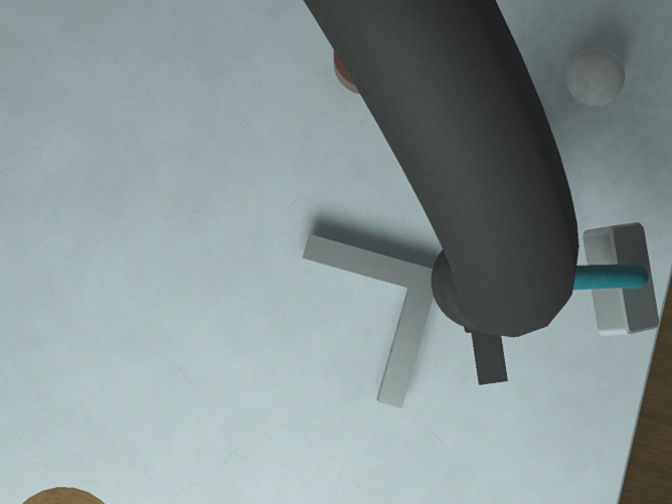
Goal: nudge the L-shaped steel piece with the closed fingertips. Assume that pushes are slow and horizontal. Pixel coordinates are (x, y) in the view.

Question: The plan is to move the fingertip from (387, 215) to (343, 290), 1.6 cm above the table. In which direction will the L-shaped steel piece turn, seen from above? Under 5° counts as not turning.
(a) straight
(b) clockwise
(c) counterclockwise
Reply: c
